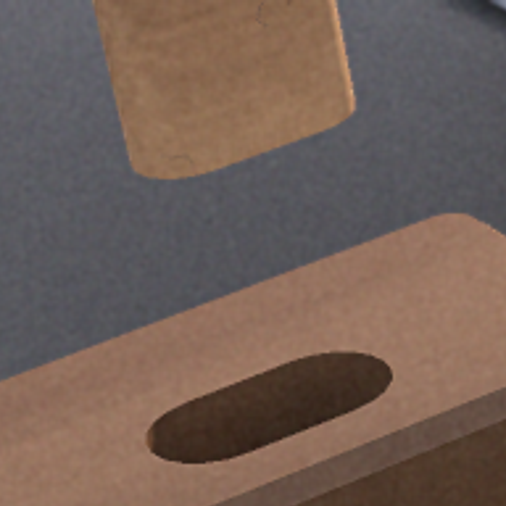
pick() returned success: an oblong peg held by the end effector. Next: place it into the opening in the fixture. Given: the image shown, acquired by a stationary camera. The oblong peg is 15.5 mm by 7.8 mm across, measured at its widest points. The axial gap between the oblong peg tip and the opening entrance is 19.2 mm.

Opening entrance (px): (269, 406)
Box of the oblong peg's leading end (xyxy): [131, 89, 355, 179]
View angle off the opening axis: 64 deg
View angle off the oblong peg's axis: 68 deg
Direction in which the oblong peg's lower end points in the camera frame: [0.15, 0.84, 0.53]
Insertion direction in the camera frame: [0.15, 0.84, 0.53]
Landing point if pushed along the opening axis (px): (299, 393)

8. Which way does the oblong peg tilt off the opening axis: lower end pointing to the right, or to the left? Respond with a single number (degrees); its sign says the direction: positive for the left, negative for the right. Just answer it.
0

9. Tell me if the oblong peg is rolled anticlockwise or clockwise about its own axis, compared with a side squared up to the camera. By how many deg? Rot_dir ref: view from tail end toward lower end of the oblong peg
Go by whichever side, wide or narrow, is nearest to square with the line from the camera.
Anticlockwise, 21 deg

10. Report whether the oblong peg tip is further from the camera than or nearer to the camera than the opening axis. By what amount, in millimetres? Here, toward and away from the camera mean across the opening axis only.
Further, 0.9 mm

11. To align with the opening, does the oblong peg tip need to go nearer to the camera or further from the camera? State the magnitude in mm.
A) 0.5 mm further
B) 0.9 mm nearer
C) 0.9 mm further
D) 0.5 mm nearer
B
